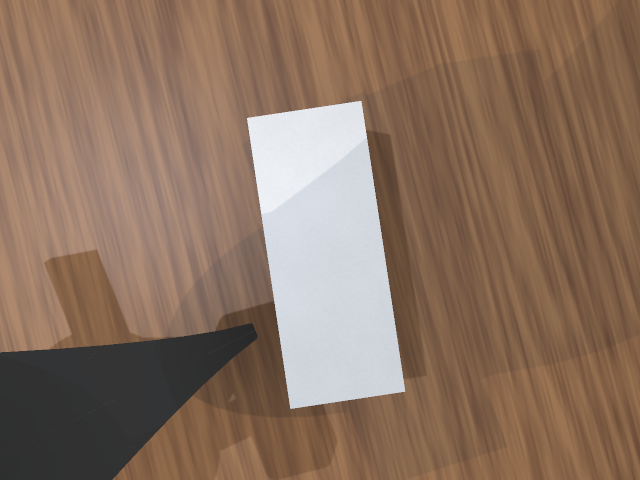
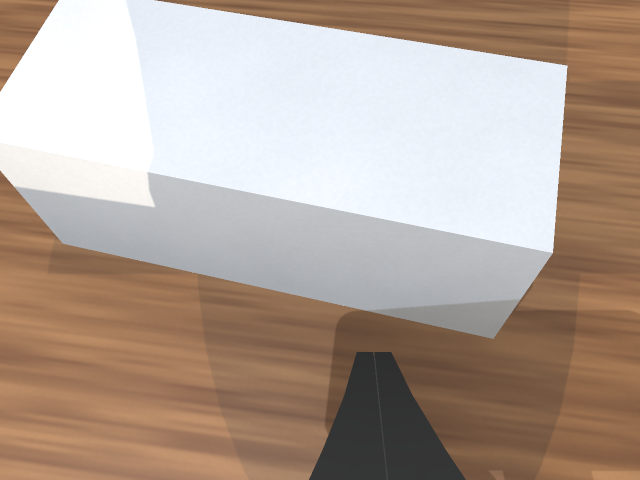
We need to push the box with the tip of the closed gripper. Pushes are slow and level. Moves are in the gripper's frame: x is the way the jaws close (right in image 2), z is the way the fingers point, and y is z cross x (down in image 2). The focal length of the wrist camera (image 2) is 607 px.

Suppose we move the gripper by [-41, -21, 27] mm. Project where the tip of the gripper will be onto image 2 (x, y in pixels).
[173, 215]

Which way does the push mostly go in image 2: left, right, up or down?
left

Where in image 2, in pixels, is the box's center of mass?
[284, 165]

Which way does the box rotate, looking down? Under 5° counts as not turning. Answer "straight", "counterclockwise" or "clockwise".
clockwise
